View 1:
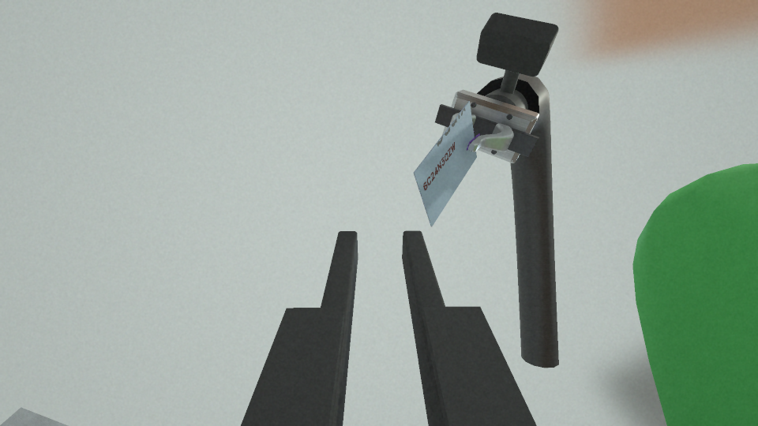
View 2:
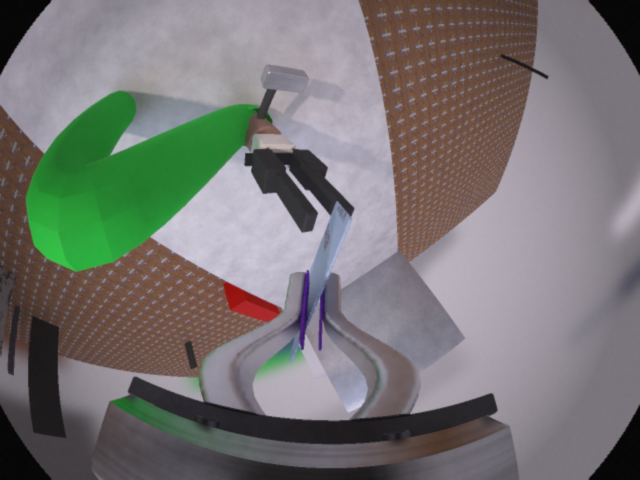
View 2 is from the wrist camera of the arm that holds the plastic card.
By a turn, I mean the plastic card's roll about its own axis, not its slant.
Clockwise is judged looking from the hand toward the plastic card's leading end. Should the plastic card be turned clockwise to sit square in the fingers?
no
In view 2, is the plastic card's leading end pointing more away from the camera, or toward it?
away
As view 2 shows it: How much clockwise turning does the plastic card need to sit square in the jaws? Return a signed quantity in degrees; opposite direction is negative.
-20.0
